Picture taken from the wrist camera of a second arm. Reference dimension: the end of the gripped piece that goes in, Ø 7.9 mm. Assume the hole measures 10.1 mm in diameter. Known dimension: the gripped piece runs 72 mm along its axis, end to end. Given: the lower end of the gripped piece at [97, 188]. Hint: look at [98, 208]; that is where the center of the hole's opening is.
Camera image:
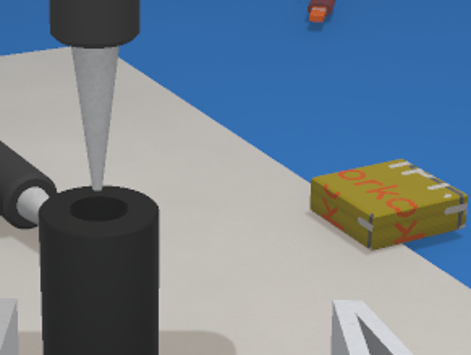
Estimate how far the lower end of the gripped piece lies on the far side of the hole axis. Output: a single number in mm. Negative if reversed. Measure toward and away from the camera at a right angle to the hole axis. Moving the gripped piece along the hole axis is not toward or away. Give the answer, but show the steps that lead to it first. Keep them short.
Leading end at [97, 188], hole at [98, 208]
Gap along the axis ≈ 5.4 mm
Pushed straight in, it lands at [97, 218]
Its miss has a component of 10.2 px toward the camera
Scale that way ≈ 2.53 px/mm
Offset = 10.2 / 2.53 = 4.0 mm
Final answer: -4.0
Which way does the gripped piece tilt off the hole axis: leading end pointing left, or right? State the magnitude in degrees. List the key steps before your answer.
Leading end at [97, 188]
30 mm back along its center line: [94, 10]
If it were straight, that would be at [94, 10]
The difference has a component of 0.0 px right
At about 6.47 px/mm, that's 0.0 / 6.47 = 0.0 mm
Its tail end leans asin(0.0 / 30) = 0° that way
Final answer: 0°
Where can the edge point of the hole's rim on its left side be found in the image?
[68, 209]
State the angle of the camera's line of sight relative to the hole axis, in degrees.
65
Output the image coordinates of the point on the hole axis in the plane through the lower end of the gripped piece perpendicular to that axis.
[98, 179]
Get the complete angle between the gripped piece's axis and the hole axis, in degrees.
0
